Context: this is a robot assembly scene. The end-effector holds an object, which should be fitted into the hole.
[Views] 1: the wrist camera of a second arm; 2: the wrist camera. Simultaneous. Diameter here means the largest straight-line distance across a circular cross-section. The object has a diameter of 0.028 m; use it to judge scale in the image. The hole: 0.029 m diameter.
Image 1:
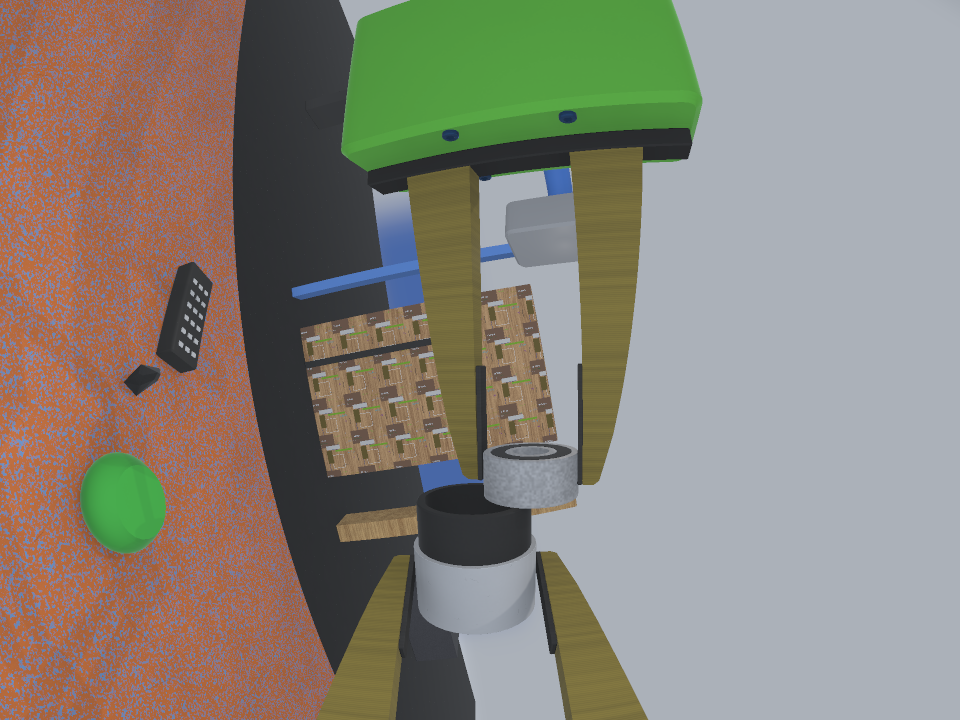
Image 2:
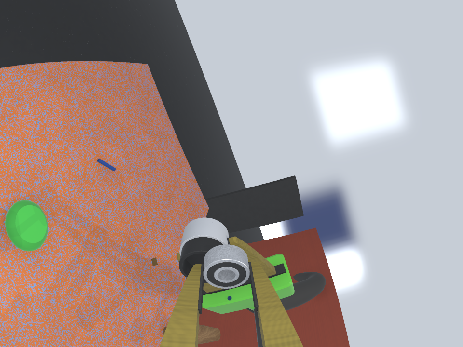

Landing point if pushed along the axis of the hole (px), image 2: (225, 260)
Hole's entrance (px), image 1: (473, 498)
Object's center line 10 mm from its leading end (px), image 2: (226, 271)
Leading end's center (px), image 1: (531, 493)

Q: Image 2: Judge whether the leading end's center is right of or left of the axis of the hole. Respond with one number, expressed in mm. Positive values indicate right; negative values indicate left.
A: 14.7

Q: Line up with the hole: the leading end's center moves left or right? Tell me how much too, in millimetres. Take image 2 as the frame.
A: Left, 14.7 mm
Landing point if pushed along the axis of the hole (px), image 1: (531, 493)
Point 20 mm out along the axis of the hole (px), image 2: (201, 292)
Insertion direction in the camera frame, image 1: [0.02, 1.00, 0.01]

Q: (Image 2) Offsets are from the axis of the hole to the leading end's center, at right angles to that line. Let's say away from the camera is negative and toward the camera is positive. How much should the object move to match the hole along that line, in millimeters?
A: -8.8 mm

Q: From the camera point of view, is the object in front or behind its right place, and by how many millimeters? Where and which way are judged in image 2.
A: In front, 8.8 mm
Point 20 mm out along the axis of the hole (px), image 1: (472, 430)
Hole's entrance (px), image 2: (203, 268)
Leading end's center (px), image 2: (226, 260)

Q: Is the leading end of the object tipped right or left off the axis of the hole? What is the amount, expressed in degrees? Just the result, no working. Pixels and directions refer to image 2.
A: 0 deg
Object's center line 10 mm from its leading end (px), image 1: (531, 460)

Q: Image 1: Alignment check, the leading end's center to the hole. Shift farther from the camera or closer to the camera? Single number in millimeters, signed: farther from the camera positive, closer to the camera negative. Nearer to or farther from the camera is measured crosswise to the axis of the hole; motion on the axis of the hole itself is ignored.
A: -3.3
